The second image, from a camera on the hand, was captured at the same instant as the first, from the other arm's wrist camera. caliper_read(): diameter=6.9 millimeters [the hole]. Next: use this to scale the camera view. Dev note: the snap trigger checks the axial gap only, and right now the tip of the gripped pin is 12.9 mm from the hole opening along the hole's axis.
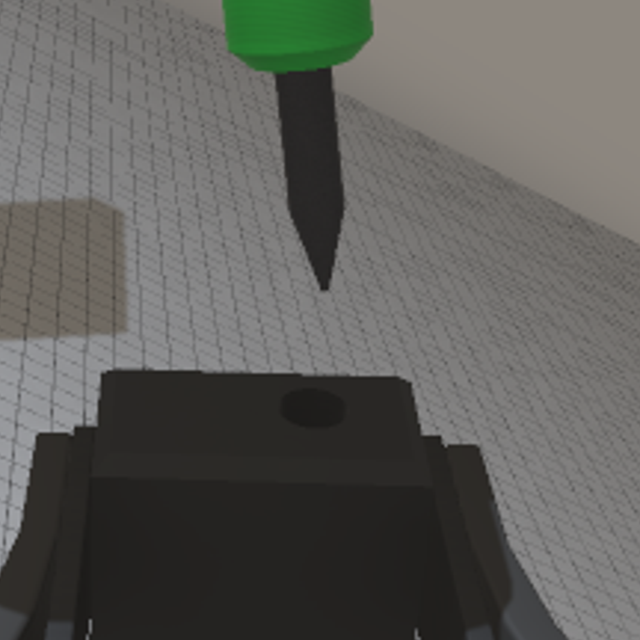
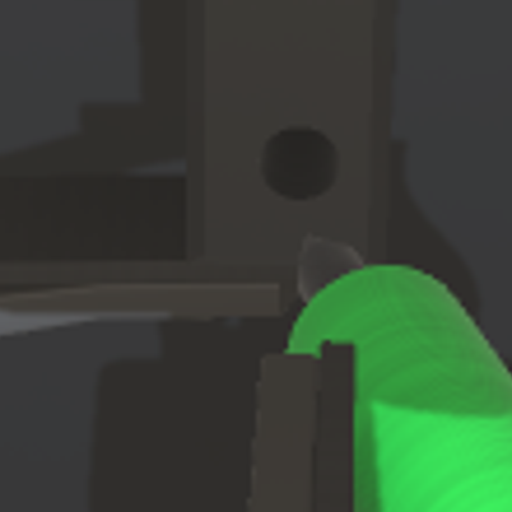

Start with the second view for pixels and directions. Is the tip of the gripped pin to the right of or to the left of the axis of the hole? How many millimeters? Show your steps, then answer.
Tip at (309, 240), hole at (299, 163)
Gap along the axis ≈ 12.9 mm
Pushed straight in, it lands at (313, 168)
Its miss has a component of 13.9 px right
Scale that way ≈ 11.65 px/mm
Offset = 13.9 / 11.65 = 1.2 mm
So: Right, 1.2 mm

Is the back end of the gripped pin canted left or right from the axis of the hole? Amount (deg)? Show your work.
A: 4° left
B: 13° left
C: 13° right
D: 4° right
Tip at (309, 240)
30 mm back along its center line: (397, 386)
If it were straight, that would be at (297, 446)
The difference has a component of 96.0 px right
At about 14.26 px/mm, that's 96.0 / 14.26 = 6.7 mm
Its back end leans asin(6.7 / 30) = 13° that way, so its tip points left
So: C

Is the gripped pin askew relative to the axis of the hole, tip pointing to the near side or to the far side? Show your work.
Tip at (309, 240)
30 mm back along its center line: (397, 386)
If it were straight, that would be at (297, 446)
The difference has a component of 56.4 px to the near side
At about 12.4 px/mm, that's 56.4 / 12.4 = 4.5 mm
Its back end leans asin(4.5 / 30) = 9° that way, so its tip points to the far side
So: Far side

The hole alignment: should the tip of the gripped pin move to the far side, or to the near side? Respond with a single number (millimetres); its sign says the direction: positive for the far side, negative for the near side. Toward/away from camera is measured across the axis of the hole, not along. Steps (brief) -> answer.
The second view: tip at (309, 240), hole at (299, 163)
The first view: tip at (325, 290), hole at (312, 408)
Let g be the gap along the axis, d the offset away from the second view's camera, and s the offset to the right in the second view
s ≈ 1.2 mm
In the second view it looks 6.1 mm out along the axis: 0.45 g + 0.89 d - 0.01 s = 6.1
In the first view it looks 11.3 mm out along the axis: 0.83 g + 0.04 d + 0.56 s = 11.3
Solving: g = 12.8 mm, d = 0.4 mm
So: -0.4
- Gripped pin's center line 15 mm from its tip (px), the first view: (309, 138)
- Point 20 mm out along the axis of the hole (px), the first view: (325, 230)
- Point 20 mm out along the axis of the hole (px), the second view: (292, 279)
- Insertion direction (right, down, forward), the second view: [-0.01, -0.33, 0.94]
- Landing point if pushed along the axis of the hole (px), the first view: (316, 401)

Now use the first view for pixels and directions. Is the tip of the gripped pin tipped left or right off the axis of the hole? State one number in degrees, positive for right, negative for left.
+10

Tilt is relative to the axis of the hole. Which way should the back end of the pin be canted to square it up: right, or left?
It should be canted right.
